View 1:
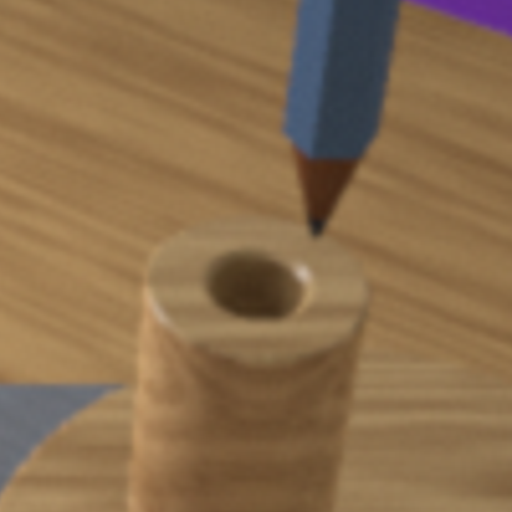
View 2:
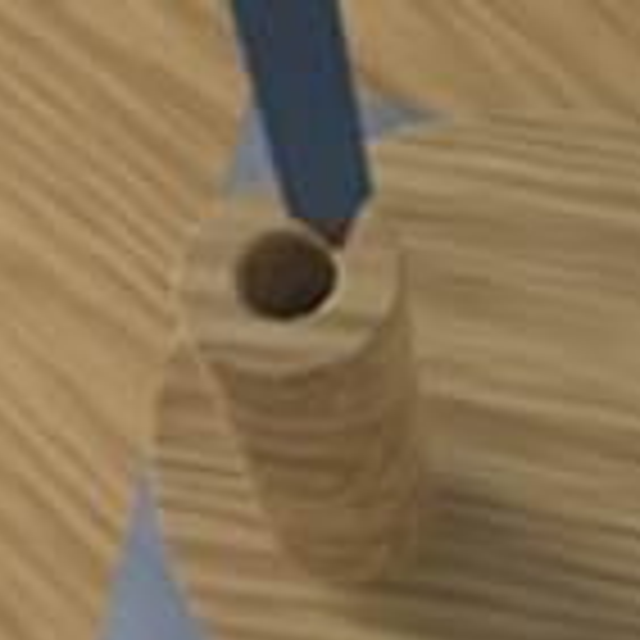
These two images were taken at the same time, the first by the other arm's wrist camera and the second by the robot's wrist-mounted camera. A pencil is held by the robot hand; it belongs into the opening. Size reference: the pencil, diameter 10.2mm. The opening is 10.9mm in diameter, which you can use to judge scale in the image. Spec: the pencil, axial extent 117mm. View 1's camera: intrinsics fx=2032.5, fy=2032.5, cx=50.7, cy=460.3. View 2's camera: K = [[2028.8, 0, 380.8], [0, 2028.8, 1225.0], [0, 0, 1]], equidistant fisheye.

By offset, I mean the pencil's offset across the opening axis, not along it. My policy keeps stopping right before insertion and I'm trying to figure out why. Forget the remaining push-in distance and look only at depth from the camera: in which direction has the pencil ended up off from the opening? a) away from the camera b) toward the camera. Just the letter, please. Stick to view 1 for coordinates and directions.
a
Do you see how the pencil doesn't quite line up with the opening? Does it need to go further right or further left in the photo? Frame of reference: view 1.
It needs to go further left.
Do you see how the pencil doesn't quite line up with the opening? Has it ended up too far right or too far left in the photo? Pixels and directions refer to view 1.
It's ended up too far right.
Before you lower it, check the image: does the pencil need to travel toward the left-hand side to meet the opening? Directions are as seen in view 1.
Yes
